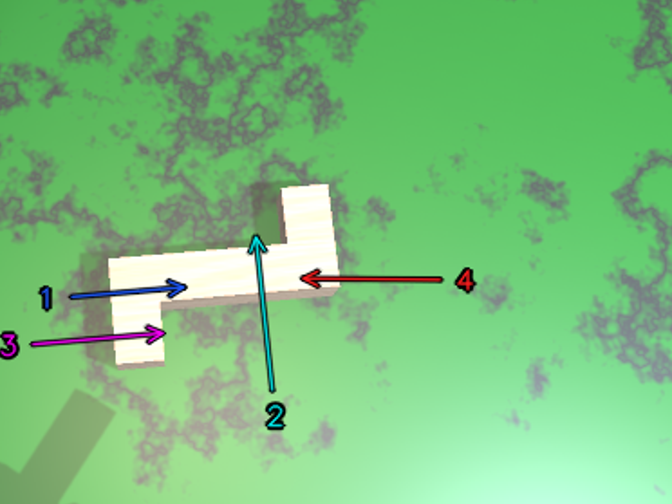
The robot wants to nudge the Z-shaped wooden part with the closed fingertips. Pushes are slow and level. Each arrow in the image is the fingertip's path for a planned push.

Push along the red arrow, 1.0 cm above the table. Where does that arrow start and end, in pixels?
From (440, 279) to (303, 278)

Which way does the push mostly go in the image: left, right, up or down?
left

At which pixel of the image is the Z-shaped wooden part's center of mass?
(222, 277)

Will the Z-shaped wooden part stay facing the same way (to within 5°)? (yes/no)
yes
